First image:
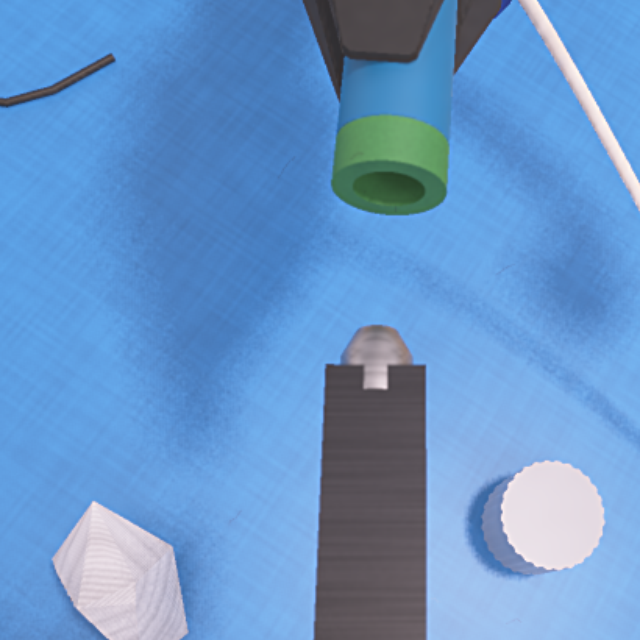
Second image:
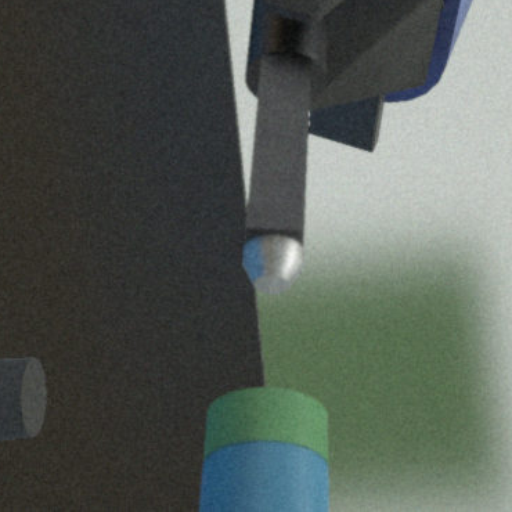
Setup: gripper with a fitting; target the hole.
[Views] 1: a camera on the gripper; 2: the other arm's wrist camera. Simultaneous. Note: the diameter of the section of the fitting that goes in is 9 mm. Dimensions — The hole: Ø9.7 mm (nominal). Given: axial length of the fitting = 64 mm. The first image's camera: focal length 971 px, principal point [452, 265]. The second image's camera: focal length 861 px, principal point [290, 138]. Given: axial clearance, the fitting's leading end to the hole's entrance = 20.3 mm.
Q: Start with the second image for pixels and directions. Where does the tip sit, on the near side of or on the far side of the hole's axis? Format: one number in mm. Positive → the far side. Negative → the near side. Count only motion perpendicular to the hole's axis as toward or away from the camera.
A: 0
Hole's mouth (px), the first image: [389, 189]
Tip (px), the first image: [377, 332]
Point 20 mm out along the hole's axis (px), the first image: [377, 330]
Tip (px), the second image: [271, 284]
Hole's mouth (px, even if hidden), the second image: [267, 416]
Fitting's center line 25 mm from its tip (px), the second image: [280, 152]
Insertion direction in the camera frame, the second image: [-0.01, 0.72, -0.69]
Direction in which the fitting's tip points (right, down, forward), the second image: [-0.04, 0.76, -0.65]
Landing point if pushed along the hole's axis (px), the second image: [267, 416]
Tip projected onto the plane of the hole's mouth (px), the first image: [388, 189]
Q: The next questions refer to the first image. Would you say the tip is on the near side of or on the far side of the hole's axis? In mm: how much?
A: 0 mm
